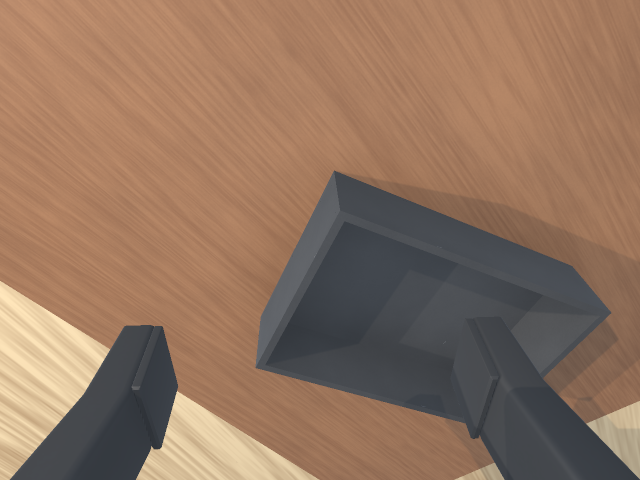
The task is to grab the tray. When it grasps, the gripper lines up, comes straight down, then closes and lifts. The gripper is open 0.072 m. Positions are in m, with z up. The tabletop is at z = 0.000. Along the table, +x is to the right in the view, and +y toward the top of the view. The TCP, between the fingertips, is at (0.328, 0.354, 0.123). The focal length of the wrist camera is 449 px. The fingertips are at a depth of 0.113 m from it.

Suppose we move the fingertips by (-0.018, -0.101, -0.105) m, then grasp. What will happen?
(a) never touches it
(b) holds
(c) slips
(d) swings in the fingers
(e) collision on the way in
b
